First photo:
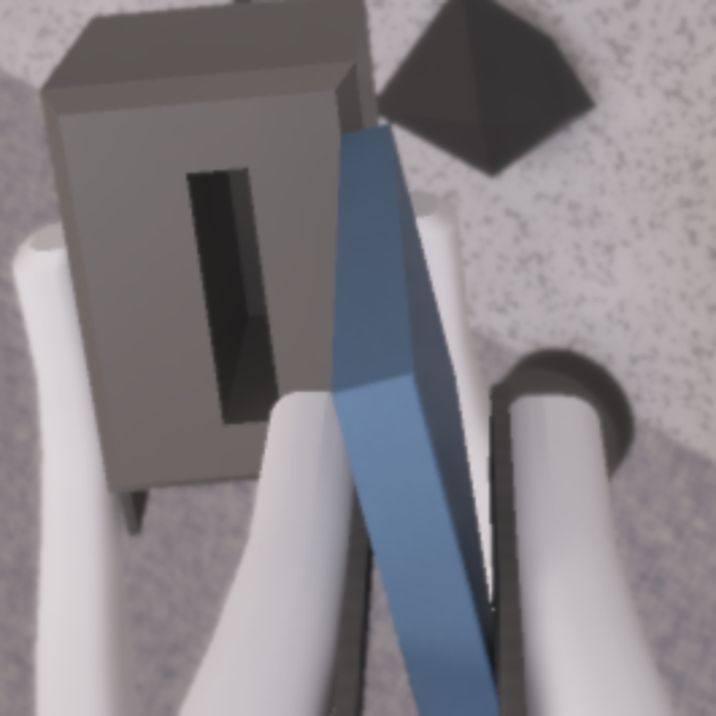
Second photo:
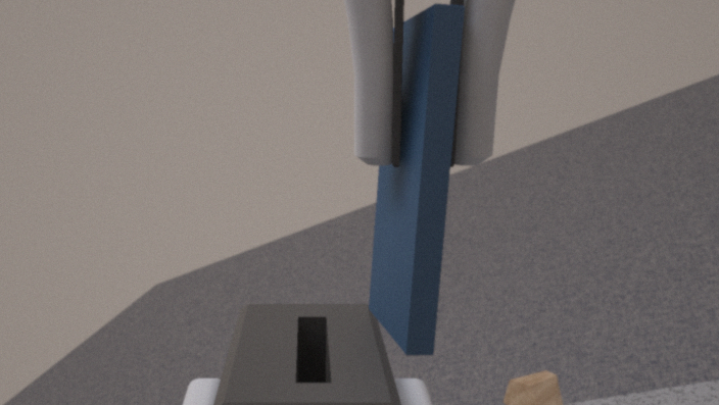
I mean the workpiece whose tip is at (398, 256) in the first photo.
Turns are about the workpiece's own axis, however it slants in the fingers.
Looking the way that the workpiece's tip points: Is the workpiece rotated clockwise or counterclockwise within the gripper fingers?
Counterclockwise
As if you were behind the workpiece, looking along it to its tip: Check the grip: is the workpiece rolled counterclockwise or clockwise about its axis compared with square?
Counterclockwise
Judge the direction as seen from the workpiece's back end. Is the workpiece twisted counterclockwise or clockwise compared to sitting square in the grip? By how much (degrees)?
15 degrees counterclockwise
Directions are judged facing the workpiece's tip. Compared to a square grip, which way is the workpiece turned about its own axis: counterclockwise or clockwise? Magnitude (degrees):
15 degrees clockwise
